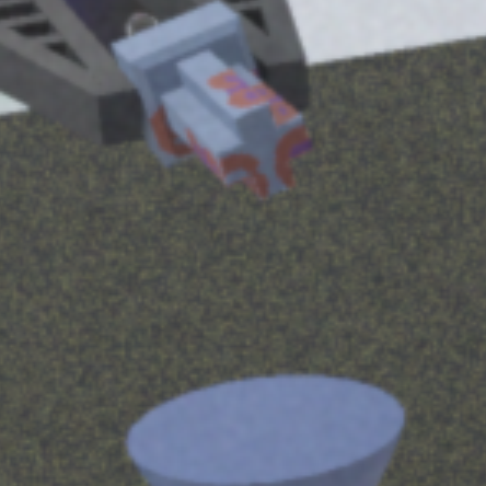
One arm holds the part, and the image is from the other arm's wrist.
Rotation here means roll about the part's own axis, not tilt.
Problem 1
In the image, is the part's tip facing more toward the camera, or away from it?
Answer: Toward

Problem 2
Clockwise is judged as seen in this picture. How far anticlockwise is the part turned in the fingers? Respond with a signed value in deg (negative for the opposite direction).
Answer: 13

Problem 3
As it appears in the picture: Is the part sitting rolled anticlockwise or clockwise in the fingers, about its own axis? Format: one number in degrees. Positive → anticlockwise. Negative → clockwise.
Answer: 13
